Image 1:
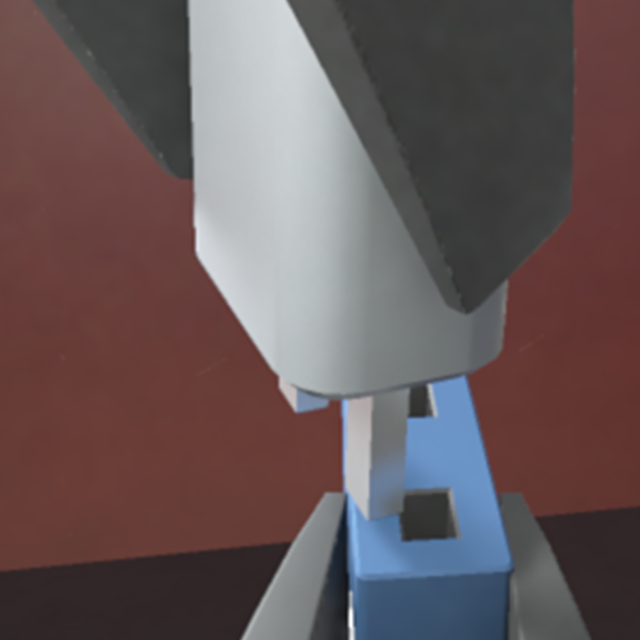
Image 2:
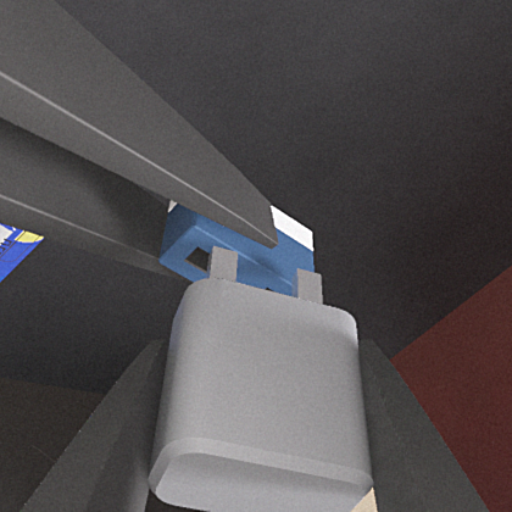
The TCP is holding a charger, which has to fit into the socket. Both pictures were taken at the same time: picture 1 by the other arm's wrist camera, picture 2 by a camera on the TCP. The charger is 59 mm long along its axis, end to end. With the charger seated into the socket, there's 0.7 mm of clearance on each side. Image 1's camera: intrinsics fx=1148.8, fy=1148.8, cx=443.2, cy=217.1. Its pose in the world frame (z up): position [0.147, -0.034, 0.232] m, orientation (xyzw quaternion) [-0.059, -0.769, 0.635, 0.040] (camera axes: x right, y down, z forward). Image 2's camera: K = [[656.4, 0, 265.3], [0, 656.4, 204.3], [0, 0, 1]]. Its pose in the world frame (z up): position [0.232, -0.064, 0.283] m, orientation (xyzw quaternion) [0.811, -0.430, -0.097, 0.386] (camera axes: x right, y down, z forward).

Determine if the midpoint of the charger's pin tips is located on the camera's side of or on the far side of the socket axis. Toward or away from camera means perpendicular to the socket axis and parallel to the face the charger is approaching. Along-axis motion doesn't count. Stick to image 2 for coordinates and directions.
Camera's side

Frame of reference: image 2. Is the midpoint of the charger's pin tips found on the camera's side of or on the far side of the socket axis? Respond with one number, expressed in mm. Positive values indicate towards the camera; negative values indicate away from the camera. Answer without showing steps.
7

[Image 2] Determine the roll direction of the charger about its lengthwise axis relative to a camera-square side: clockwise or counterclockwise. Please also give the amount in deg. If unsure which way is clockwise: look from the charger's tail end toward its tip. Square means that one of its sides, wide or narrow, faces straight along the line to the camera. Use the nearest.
Clockwise, 19°

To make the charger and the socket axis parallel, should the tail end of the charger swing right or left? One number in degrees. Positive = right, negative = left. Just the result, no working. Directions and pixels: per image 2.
0

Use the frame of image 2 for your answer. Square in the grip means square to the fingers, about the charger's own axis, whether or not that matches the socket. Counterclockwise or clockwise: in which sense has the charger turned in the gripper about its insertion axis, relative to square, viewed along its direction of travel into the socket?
Clockwise

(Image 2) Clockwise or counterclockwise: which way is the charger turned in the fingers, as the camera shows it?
clockwise

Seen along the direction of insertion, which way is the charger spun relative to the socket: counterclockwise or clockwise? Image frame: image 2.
It's spun counterclockwise.

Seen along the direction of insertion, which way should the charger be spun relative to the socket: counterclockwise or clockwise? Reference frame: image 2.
It should be spun clockwise.

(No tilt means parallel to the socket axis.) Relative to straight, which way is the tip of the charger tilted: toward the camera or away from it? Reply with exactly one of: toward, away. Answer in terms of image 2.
toward
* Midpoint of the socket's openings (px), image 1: [417, 451]
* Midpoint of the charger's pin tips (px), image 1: [335, 447]
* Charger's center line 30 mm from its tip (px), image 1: [341, 204]
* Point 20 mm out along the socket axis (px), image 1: [419, 297]
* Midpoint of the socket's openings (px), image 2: [239, 281]
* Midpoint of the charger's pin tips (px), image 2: [265, 264]
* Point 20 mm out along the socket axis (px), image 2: [235, 342]
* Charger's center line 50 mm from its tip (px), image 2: [260, 450]
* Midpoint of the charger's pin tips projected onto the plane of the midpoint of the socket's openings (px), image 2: [265, 263]
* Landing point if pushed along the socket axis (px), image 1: [336, 450]

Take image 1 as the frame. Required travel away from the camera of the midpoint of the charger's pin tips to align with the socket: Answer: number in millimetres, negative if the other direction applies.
-1

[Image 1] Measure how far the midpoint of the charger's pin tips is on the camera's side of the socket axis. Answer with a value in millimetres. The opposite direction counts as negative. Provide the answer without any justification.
-1
